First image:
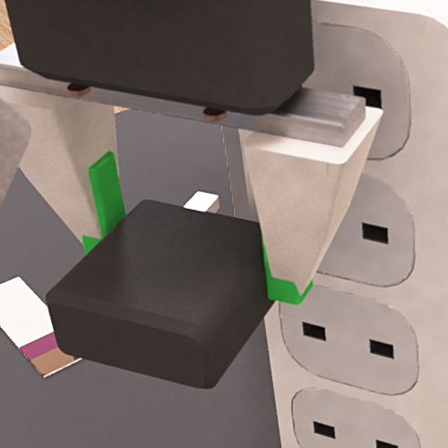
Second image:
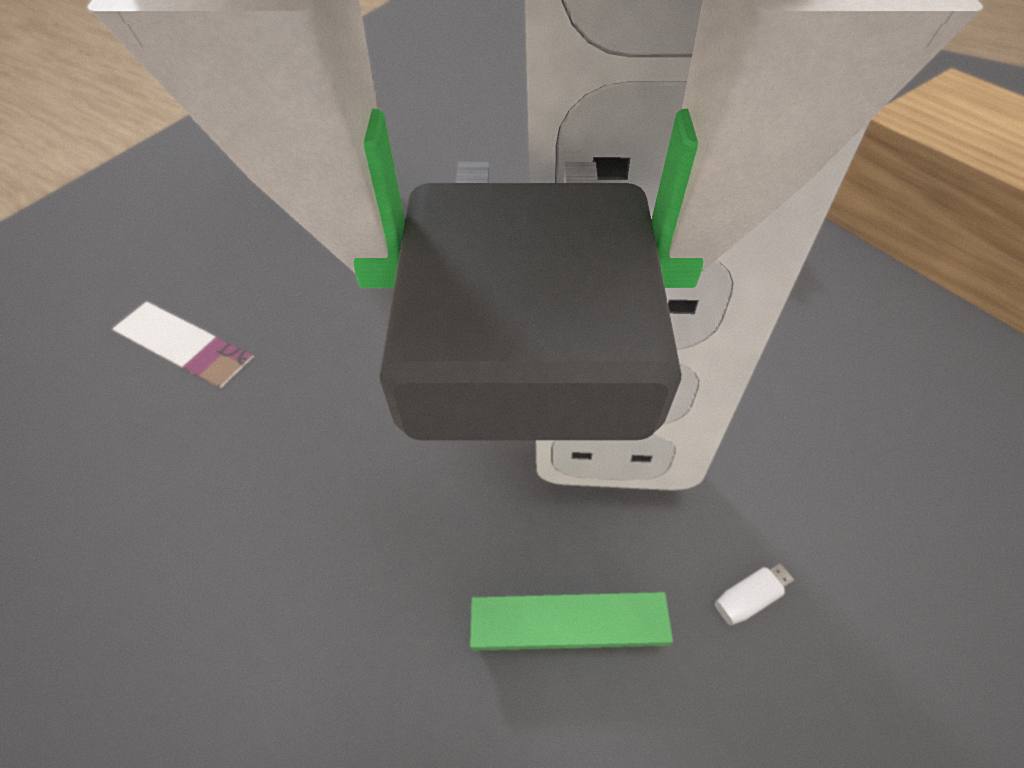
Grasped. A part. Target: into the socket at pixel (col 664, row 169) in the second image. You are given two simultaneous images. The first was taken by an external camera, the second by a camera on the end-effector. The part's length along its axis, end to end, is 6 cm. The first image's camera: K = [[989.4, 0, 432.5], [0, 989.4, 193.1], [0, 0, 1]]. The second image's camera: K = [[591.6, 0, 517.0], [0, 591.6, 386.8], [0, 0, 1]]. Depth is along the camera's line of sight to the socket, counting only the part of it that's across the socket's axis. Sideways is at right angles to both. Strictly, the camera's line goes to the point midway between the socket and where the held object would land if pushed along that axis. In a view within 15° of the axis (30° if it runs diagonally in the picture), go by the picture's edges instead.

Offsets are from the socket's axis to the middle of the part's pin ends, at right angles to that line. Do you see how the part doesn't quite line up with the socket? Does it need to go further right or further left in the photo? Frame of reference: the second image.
It needs to go further right.
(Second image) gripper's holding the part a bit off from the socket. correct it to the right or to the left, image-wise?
to the right
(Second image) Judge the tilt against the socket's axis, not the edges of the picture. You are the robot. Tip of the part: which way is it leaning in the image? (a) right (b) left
b
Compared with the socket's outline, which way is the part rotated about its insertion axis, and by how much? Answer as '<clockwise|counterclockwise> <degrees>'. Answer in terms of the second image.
clockwise 2
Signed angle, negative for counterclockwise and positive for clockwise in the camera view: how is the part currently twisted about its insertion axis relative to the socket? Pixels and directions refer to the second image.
2°
